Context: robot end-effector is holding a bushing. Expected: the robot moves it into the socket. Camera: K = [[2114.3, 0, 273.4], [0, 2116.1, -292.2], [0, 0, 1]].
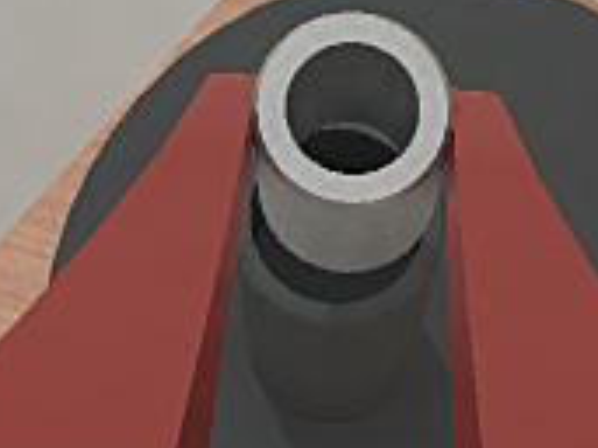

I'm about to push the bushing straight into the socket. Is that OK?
Not yet. Move the bushing 0.7 mm left and 0.6 mm down in the image. Then push it straight in.
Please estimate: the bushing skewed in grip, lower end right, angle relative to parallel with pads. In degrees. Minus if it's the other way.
0
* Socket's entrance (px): x=337, y=214
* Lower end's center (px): x=347, y=181
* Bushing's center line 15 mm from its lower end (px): x=351, y=124
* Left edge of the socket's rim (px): x=249, y=214
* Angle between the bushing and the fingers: 41°
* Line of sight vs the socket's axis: 13°
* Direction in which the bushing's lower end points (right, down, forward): [0.02, 0.45, 0.89]
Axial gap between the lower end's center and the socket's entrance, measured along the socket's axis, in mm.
Unclear when looking along the axis: about 4 to 21 mm. A side view would settle it.
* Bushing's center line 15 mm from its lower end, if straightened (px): x=351, y=124
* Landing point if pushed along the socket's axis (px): x=346, y=206
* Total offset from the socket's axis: 0.9 mm
